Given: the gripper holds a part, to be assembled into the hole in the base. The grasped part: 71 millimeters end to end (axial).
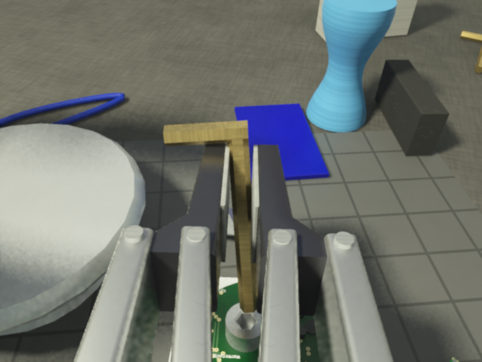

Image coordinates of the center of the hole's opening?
(246, 319)

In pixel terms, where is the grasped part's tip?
(249, 308)

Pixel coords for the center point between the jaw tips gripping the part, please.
(241, 172)

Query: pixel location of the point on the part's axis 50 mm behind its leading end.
(240, 183)

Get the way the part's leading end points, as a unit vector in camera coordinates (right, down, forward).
[0.06, 0.95, 0.30]

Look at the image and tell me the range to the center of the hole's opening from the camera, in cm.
16.8 cm

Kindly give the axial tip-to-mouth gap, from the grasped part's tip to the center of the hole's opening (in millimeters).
8.3 mm

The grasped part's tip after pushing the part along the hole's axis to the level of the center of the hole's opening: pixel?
(248, 321)

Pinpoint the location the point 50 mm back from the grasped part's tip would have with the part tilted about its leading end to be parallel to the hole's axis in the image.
(255, 211)

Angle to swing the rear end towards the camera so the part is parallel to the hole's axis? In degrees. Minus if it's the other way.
20

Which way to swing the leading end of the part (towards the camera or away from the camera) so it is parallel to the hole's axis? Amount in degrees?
away, 20 degrees

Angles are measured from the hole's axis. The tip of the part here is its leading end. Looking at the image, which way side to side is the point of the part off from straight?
Right

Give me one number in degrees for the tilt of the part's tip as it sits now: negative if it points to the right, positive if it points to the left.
-6°

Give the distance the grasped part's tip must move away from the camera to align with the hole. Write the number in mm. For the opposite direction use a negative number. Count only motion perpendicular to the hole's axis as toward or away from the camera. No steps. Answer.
0.5
